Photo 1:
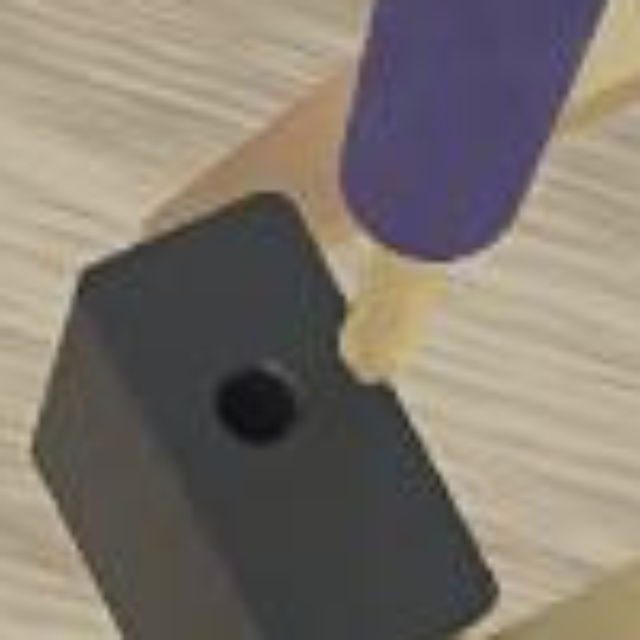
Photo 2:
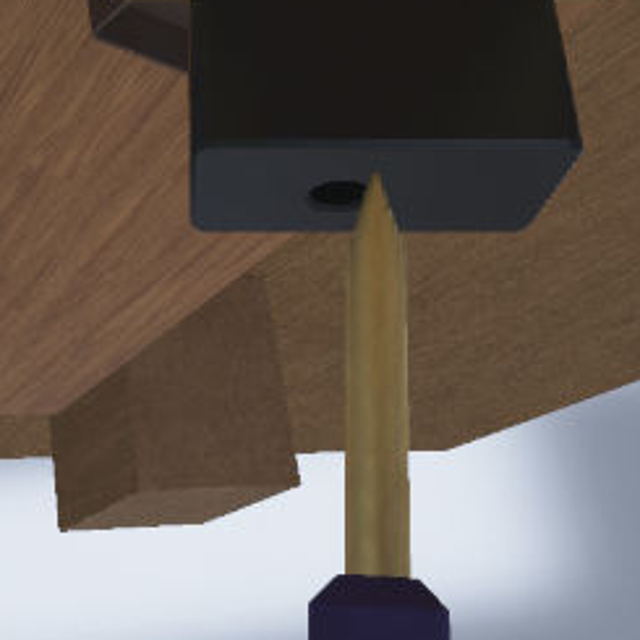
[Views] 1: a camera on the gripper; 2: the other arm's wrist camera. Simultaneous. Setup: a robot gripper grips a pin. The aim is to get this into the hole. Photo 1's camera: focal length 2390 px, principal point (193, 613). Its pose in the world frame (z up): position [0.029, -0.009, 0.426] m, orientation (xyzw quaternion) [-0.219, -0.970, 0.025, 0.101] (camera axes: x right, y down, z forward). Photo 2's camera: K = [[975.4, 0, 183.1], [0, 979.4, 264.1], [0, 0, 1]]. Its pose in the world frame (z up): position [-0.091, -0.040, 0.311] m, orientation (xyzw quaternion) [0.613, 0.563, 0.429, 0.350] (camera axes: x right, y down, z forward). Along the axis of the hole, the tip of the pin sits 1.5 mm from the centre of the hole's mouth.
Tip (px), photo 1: (366, 380)
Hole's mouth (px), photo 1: (259, 402)
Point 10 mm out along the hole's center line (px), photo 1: (287, 353)
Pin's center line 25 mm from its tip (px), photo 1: (412, 235)
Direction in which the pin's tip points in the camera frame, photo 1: [-0.03, 0.23, 0.97]
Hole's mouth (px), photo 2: (338, 197)
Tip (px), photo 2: (375, 174)
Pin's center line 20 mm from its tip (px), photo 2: (376, 417)
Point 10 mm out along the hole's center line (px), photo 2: (346, 301)
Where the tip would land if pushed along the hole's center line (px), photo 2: (373, 158)
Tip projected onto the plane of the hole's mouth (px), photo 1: (361, 387)
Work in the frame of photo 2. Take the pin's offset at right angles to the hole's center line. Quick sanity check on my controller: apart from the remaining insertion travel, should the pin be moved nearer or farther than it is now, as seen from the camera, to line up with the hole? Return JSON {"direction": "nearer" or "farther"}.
{"direction": "farther"}
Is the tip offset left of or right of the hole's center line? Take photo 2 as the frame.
Right
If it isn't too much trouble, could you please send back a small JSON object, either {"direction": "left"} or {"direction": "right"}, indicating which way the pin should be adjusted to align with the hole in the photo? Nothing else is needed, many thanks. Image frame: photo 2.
{"direction": "left"}
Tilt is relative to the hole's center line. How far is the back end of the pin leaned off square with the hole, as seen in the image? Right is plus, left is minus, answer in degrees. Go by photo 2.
-4°
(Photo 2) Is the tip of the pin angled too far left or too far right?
Too far right
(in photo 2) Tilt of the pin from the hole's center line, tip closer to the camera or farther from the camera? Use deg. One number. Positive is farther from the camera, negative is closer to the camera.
-5
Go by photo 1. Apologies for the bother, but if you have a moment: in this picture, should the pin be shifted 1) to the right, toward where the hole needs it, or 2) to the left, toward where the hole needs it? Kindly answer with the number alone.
2
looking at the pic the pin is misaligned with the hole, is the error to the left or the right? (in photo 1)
to the right
